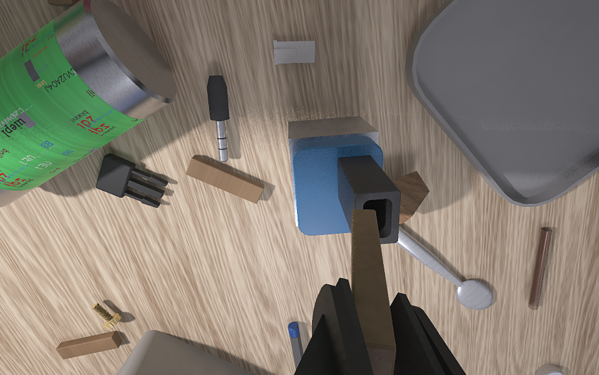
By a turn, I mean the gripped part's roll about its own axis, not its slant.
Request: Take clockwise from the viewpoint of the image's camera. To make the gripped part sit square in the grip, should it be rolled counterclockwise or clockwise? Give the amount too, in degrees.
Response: 21° clockwise
